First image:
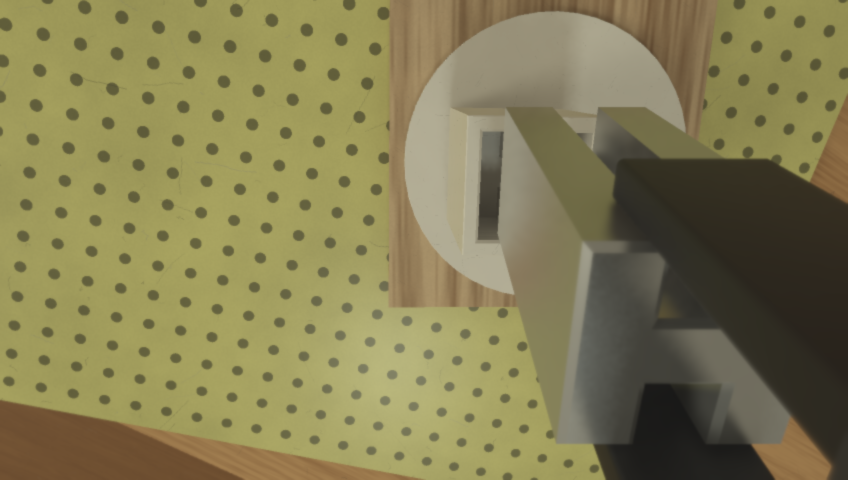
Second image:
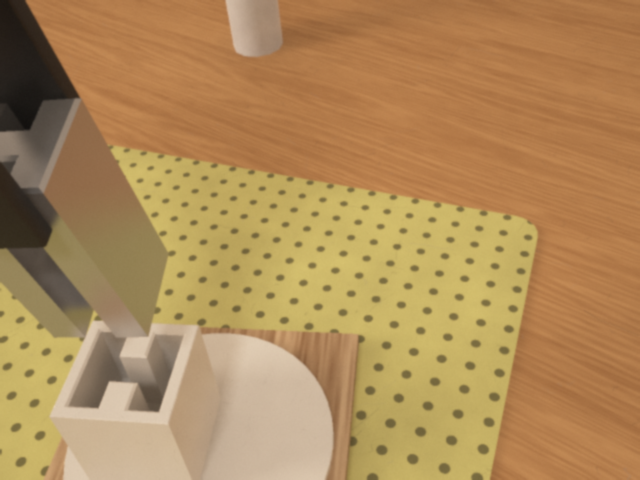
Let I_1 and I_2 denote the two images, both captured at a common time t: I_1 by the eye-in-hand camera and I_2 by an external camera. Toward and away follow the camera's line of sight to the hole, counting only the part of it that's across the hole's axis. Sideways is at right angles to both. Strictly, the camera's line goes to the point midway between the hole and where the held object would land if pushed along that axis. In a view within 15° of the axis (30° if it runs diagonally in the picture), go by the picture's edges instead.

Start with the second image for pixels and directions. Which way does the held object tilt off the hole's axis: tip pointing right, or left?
Right

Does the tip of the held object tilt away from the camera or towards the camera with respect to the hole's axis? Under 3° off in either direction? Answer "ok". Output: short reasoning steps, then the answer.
Tip at (114, 296)
50 mm back along its center line: (54, 215)
If it were straight, that would be at (71, 195)
The difference has a component of 10.4 px towards the camera
At about 1.81 px/mm, that's 10.4 / 1.81 = 5.7 mm
Its back end leans asin(5.7 / 50) = 7° that way, so its tip points away from the camera
So: Away

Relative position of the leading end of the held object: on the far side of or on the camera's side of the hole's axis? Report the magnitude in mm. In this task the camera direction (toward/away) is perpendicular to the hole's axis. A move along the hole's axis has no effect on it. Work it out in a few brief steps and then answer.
The second image: tip at (114, 296), hole at (127, 368)
The first image: tip at (566, 172), hole at (534, 188)
Let g be the gap along the axis, d the offset away from the second image's camera, and s the offset to the right in the second image
s ≈ 6.2 mm
In the second image it looks 27.0 mm out along the axis: 0.65 g + 0.76 d - 0.01 s = 27.0
In the first image it looks 4.3 mm out along the axis: 0.3 g - 0.9 d + 0.33 s = 4.3
Solving: g = 32.1 mm, d = 8.2 mm
So: Far side, 8.2 mm

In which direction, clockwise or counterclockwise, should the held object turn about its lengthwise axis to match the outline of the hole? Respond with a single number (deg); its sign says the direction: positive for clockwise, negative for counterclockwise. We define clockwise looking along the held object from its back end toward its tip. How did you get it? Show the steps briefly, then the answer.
Across its tip, its midline runs from (72, 296) to (157, 295)
Matched to the hole, that would run from (73, 295) to (156, 296)
So it's rolled about 1° counterclockwise
So: +1

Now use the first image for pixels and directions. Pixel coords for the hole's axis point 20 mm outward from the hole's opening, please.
(551, 199)

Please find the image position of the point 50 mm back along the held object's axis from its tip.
(624, 254)

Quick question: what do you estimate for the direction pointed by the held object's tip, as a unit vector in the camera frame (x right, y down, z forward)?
[0.00, -0.42, 0.91]

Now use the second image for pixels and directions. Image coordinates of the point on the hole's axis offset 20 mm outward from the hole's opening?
(113, 337)

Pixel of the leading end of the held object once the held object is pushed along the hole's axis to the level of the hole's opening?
(136, 347)

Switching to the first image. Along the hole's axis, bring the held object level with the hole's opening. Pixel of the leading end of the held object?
(537, 157)
